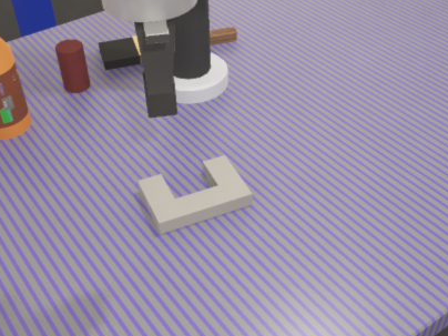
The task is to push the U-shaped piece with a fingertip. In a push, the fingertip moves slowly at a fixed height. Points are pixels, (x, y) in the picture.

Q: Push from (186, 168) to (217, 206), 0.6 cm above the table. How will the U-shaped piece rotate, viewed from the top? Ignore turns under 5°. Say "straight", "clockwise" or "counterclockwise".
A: clockwise
